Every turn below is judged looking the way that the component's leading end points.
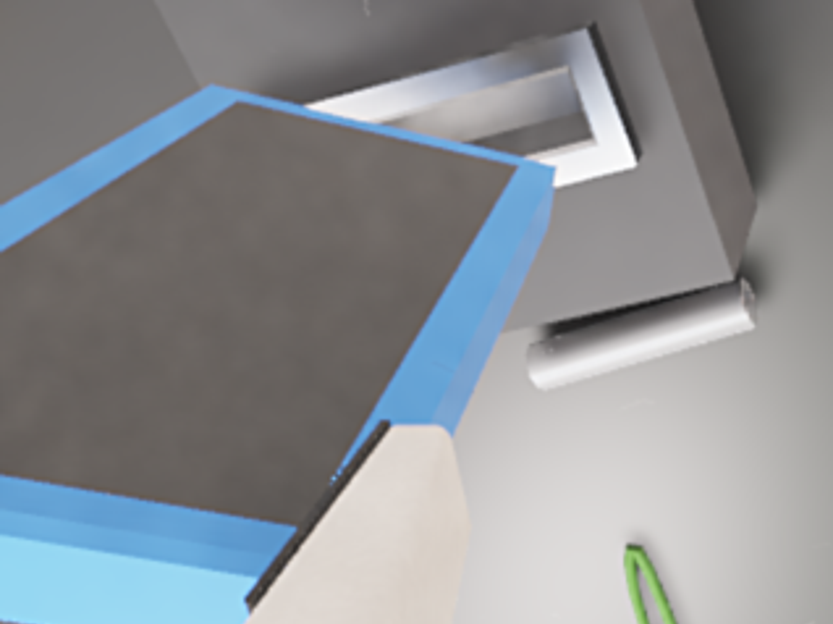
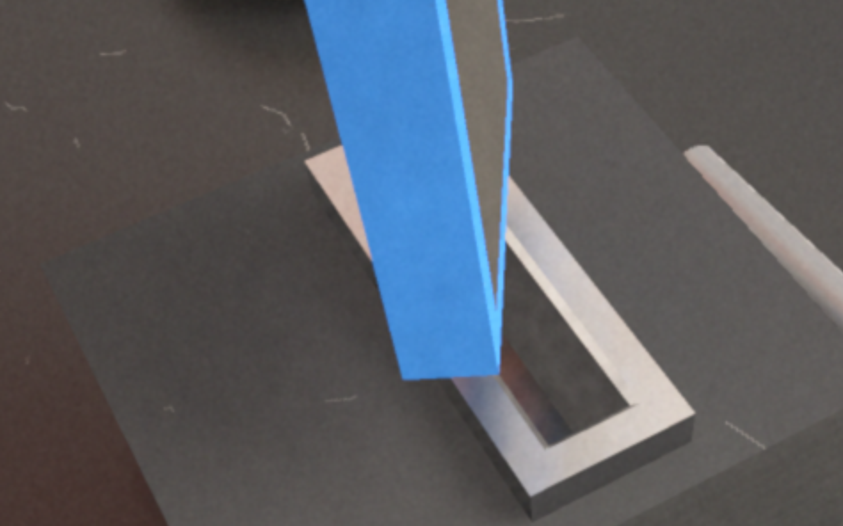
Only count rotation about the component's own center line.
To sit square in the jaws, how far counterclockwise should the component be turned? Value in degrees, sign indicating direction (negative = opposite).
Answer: 17
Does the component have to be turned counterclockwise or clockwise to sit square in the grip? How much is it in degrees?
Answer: counterclockwise, 17°
